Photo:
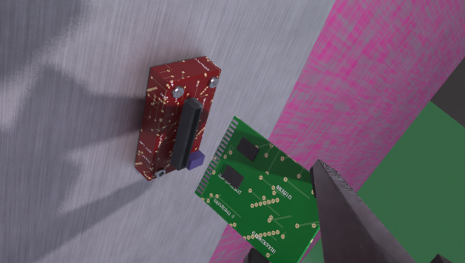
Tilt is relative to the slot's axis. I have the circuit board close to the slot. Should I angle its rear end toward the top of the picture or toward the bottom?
Bottom

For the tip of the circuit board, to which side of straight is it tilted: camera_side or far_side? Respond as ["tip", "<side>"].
["tip", "far_side"]

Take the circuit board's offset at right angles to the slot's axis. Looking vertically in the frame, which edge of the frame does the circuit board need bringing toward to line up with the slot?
The bottom edge

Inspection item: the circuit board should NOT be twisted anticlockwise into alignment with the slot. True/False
False

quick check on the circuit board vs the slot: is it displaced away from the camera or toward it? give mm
toward the camera, 33.2 mm

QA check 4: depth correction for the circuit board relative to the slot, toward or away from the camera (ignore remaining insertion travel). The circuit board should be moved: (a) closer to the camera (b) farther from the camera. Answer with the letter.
b

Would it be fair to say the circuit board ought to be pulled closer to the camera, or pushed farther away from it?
pushed
